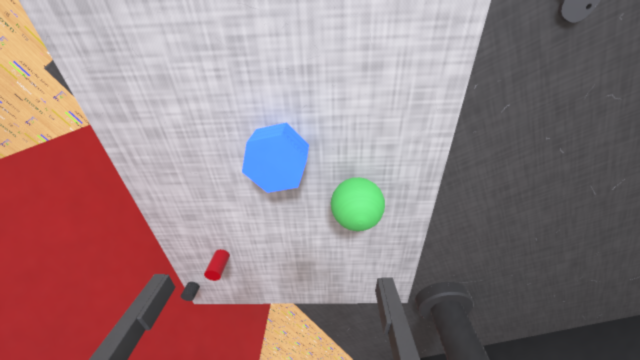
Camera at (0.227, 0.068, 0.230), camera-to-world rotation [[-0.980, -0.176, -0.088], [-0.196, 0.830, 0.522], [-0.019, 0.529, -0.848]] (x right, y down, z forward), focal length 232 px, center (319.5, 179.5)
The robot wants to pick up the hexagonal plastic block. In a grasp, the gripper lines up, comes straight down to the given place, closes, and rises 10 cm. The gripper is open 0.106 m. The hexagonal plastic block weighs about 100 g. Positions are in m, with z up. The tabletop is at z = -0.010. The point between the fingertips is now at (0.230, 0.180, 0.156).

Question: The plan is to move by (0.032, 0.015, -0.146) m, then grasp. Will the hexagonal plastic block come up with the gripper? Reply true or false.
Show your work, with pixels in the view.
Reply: Open fingertips: (219, 163) and (317, 164)
Their height above the table: 0.021 m
Way in: clear.
The fingers overlap it by 0.016 m from their tips.
Width at the pads: 0.063 m
Once gripped, the pads press on it about 10° from head-on.
Weight: about 100 g
Center of mass: (276, 157), 0.006 m horizontally from the middle of where it's gripped
The pads can hold that.
Answer: true

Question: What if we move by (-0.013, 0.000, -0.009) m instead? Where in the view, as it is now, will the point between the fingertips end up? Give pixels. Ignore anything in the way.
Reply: (300, 270)

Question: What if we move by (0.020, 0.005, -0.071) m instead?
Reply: (264, 200)

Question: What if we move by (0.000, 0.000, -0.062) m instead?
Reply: (289, 206)

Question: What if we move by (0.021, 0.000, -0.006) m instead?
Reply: (235, 266)

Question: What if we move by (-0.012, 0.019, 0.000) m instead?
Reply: (291, 304)

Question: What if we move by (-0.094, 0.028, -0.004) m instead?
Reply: (419, 323)

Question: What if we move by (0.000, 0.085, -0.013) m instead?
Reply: (266, 333)
